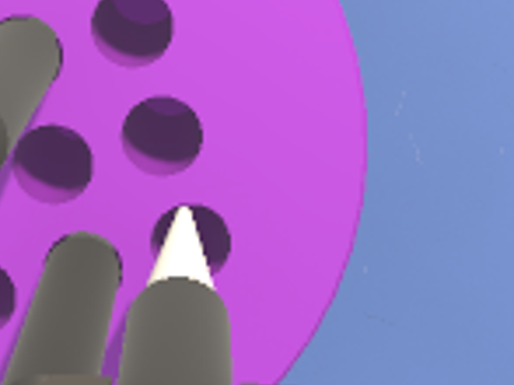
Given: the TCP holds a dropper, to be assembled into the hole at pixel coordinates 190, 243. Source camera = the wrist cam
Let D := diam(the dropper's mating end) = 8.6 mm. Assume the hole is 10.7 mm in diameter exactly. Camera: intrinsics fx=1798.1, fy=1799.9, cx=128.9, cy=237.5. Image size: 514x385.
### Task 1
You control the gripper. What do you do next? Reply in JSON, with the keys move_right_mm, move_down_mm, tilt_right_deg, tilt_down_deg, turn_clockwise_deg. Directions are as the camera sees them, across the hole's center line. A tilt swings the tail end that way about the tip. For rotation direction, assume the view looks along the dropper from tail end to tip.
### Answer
{"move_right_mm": 0.7, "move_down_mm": 7.8, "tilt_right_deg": 0, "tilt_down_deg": 0, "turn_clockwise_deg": 0}
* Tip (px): x=183, y=214
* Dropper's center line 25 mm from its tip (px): x=181, y=264
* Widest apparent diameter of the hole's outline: 80 px
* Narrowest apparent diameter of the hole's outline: 78 px
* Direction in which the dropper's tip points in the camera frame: [0.04, -0.23, 0.97]
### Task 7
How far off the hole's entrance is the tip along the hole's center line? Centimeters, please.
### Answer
Hard to tell from nearly end-on: about 0.00 to 2.40 cm. A look from the side would help.
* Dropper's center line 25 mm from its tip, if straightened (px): x=180, y=264
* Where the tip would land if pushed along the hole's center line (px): x=186, y=185
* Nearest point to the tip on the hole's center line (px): x=188, y=276
